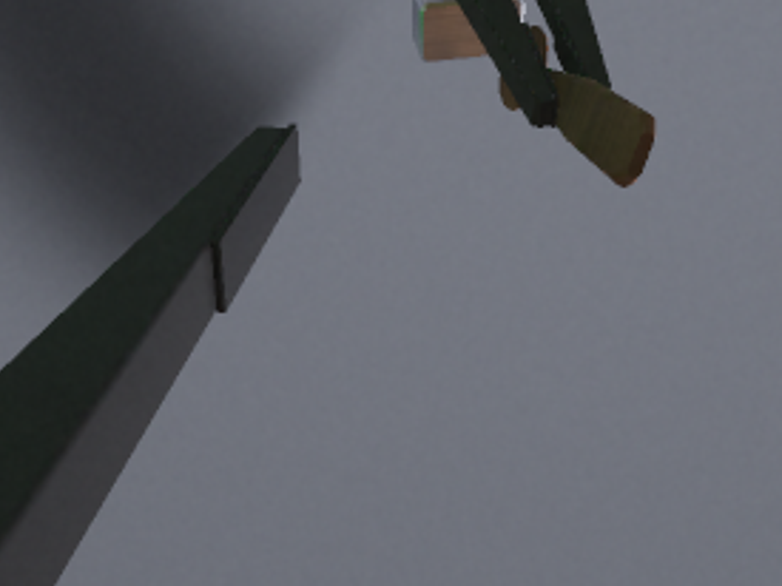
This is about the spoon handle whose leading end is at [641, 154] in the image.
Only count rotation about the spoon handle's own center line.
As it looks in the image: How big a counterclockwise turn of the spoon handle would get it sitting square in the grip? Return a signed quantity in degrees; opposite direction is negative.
26
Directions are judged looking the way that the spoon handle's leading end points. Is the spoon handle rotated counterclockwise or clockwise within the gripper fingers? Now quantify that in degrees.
counterclockwise, 26 degrees
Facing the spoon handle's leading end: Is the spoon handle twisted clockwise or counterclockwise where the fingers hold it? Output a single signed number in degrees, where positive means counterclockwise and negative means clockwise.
-26
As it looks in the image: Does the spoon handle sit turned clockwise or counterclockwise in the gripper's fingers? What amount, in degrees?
clockwise, 26 degrees
